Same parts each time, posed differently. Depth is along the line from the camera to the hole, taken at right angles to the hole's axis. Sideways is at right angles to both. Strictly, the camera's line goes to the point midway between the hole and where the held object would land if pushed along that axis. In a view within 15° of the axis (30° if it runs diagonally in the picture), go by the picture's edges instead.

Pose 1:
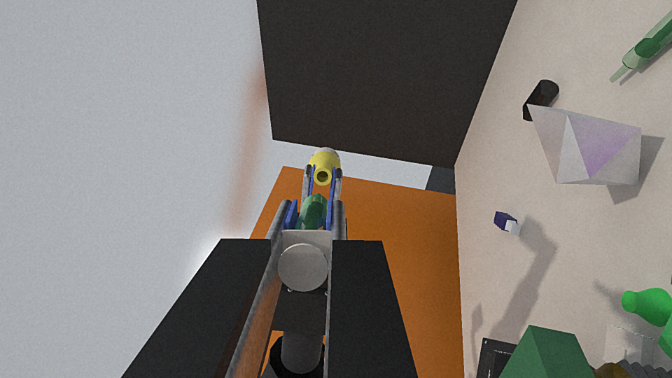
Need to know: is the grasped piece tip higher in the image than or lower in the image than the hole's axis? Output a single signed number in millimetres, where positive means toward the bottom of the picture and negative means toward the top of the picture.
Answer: 1.0
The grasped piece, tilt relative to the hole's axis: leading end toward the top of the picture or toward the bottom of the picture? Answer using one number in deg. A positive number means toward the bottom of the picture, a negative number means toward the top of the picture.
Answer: 0

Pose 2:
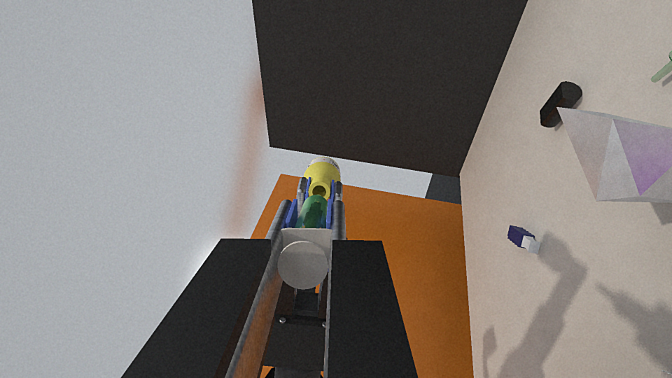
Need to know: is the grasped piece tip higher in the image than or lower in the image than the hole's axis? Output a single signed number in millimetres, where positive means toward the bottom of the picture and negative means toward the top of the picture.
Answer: 0.4
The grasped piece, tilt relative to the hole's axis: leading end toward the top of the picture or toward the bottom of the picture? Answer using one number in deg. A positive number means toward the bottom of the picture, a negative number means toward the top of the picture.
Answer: 0

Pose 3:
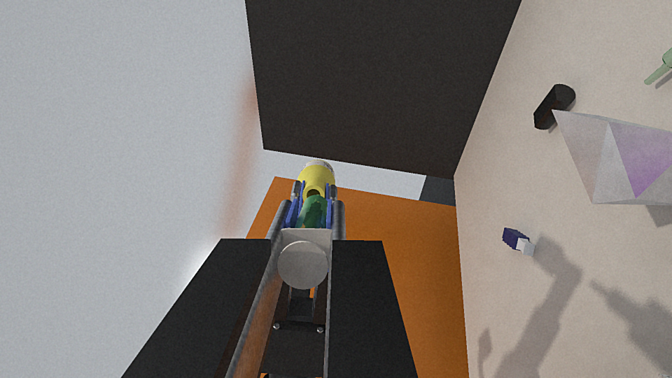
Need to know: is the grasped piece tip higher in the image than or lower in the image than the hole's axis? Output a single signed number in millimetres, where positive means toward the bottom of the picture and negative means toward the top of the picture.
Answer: -1.1
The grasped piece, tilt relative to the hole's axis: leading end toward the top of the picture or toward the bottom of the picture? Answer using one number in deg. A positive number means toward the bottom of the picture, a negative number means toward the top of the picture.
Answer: 0

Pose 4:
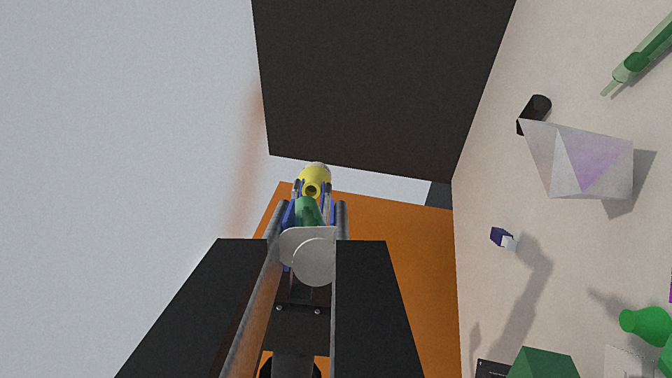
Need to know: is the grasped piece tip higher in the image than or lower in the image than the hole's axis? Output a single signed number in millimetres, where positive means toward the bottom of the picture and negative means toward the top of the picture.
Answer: -4.7
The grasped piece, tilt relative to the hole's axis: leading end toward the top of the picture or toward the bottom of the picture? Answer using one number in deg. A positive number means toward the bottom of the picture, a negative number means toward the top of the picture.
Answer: 0

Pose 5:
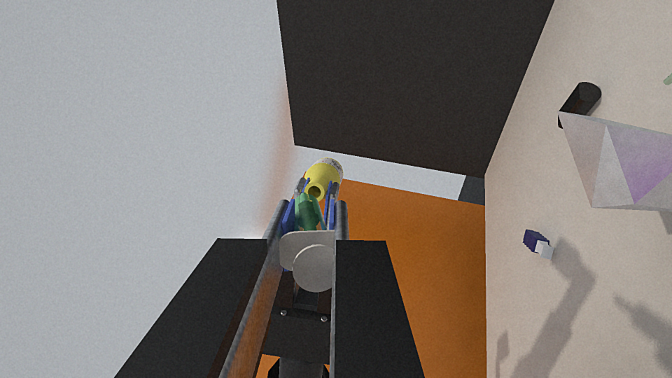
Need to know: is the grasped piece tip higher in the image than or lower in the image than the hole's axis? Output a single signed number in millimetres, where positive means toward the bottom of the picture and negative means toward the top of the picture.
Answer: -4.0
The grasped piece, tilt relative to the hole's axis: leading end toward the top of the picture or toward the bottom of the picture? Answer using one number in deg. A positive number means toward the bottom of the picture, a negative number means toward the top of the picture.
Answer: -1

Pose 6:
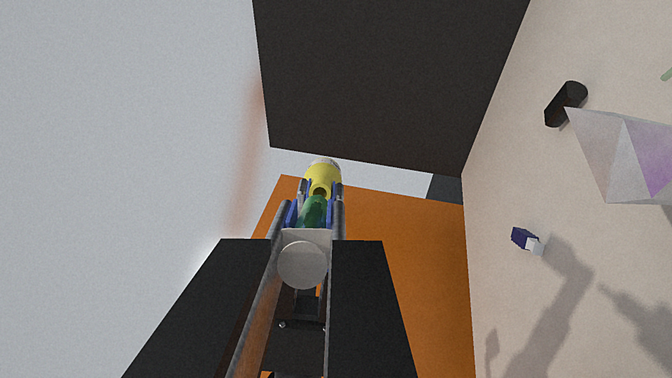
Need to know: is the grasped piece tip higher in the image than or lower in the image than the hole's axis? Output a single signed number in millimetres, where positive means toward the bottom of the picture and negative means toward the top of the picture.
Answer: 0.6
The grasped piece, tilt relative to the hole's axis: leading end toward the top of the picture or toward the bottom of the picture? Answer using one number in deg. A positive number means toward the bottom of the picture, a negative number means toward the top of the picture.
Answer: 0

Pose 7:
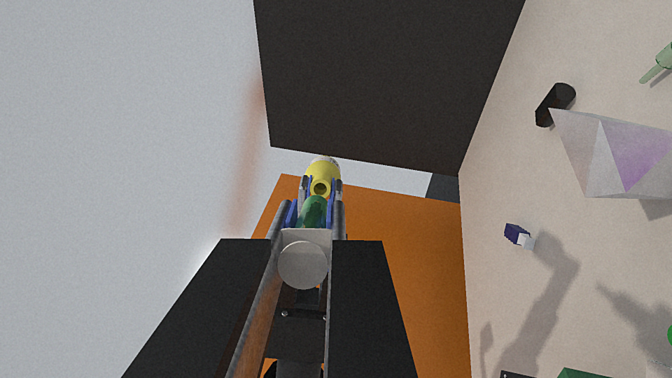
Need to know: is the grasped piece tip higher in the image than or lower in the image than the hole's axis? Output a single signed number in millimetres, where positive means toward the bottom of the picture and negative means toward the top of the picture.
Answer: 0.0
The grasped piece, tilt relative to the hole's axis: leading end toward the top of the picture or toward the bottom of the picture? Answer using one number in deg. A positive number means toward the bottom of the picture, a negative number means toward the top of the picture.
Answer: 0

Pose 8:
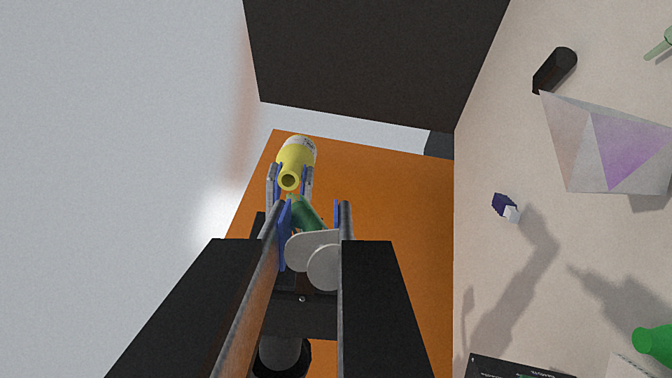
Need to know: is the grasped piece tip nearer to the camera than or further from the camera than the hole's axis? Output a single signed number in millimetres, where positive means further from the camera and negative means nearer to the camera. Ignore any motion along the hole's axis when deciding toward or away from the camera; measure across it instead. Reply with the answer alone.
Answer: 2.8
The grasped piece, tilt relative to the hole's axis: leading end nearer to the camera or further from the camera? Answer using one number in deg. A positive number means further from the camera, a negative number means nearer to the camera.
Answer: 12
